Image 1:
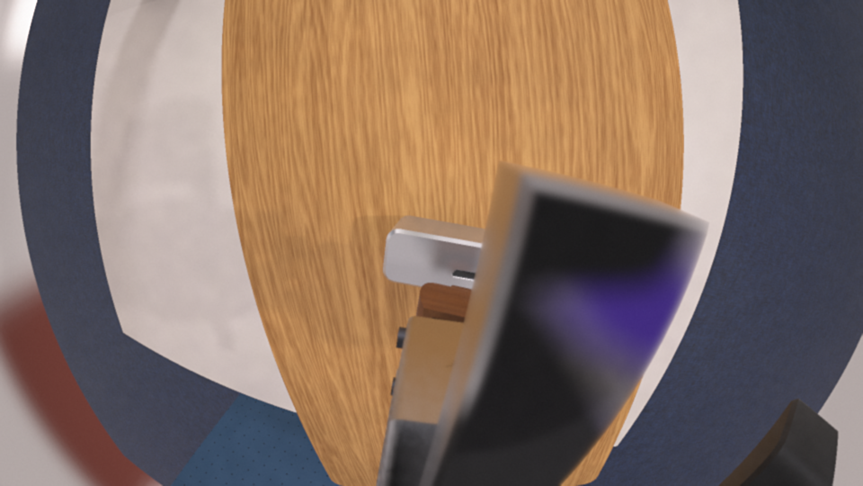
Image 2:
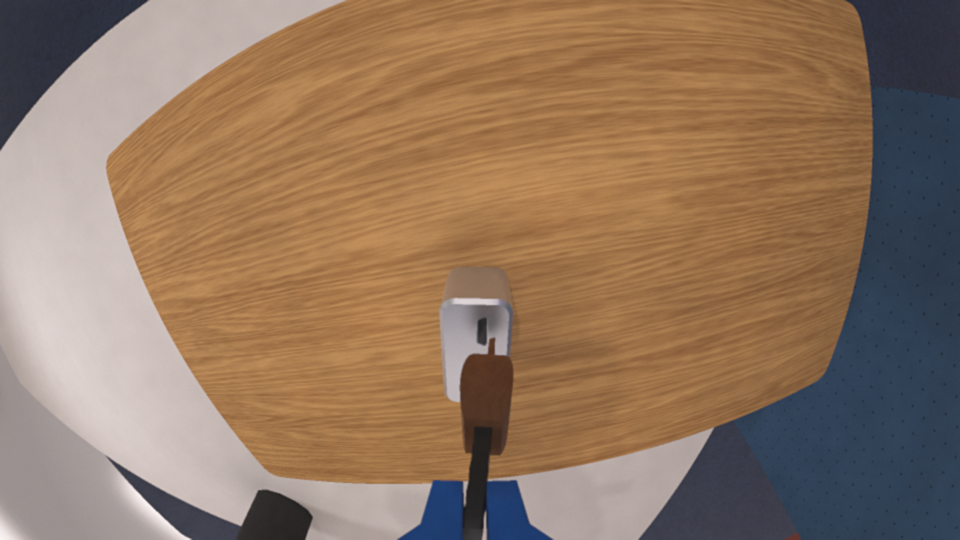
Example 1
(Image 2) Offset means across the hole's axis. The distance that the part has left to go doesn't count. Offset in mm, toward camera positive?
-1.5 mm

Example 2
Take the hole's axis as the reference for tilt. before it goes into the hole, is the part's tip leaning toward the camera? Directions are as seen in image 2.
yes

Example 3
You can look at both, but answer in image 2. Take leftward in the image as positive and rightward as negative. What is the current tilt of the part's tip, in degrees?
-4.2°

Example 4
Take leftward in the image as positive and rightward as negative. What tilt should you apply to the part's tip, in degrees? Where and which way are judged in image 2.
4.2°

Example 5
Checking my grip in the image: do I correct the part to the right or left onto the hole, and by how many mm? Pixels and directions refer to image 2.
Left, 3.9 mm
